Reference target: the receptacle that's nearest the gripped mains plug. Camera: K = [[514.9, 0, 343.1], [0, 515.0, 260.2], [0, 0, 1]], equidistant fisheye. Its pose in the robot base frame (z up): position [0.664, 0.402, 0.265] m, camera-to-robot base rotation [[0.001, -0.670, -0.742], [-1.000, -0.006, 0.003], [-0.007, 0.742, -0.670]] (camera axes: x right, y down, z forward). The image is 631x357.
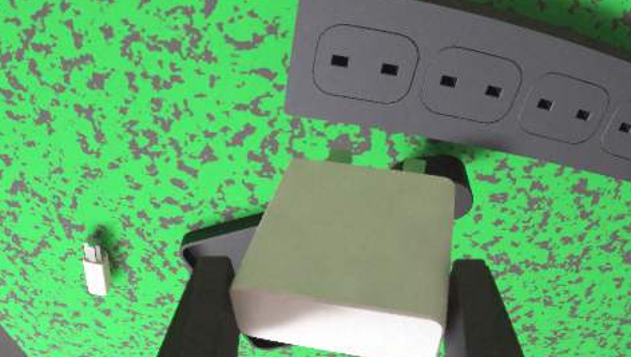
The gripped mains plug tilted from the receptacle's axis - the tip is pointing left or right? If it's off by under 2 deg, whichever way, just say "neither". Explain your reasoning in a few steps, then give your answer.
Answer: Tip at (378, 158)
50 mm back along its center line: (346, 281)
If it were straight, that would be at (387, 290)
The difference has a component of 40.7 px left
At about 4.38 px/mm, that's 40.7 / 4.38 = 9.3 mm
Its rear end leans asin(9.3 / 50) = 11° that way, so its tip points right
Final answer: right
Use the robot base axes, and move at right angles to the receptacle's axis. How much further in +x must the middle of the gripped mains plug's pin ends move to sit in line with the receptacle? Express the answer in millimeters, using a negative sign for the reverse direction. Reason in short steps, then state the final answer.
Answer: Move right ≈ -2.2 mm, along [0.09, -1.00, 0.00]
Move away from the camera ≈ 8.3 mm, along [-1.00, -0.09, 0.00]
x: -2.2 × 0.09 + 8.3 × -1.0 = -8.5 mm
Final answer: -8.5
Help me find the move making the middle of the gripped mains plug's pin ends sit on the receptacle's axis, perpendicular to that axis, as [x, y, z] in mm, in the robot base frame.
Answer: [-8.5, 1.4, 0.0]
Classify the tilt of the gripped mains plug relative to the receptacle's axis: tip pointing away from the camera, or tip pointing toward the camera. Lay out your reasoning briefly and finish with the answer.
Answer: If it were straight, the gripped mains plug would be seen about 37° from end-on
It's seen about 35° from end-on
Its rear end leans 37 - 35 = 2° toward the camera, so its tip points away from the camera
Final answer: away
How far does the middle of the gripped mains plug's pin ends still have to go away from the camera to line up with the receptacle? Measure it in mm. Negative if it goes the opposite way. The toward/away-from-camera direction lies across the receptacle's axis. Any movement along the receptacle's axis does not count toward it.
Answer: 8.3
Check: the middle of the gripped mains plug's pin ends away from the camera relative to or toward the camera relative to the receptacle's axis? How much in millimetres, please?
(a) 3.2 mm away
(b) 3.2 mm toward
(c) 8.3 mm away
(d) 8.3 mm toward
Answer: d
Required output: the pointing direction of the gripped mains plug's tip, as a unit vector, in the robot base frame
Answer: [-0.03, -0.19, -0.98]
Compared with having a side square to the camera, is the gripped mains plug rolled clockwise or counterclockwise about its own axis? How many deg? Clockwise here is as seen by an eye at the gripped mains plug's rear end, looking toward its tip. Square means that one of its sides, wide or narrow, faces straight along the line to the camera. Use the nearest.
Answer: counterclockwise, 9 deg
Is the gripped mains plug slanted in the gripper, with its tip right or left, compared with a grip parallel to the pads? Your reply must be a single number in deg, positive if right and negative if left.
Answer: 11
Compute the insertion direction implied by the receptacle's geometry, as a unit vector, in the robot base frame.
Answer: [0.00, 0.00, -1.00]
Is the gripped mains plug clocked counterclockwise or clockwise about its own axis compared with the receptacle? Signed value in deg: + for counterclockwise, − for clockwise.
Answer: 10
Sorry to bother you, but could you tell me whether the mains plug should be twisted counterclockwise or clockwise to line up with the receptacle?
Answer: Clockwise
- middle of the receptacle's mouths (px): (365, 65)
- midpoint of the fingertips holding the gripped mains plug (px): (342, 282)
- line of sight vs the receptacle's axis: 26 deg
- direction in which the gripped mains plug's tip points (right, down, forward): [0.20, -0.70, 0.68]
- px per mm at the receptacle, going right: 2.3
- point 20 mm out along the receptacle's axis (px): (366, 86)
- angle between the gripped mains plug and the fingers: 14 deg
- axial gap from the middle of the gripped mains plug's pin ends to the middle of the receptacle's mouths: 80.3 mm
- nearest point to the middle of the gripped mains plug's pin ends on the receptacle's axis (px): (372, 180)
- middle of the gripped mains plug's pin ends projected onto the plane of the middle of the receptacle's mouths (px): (369, 47)
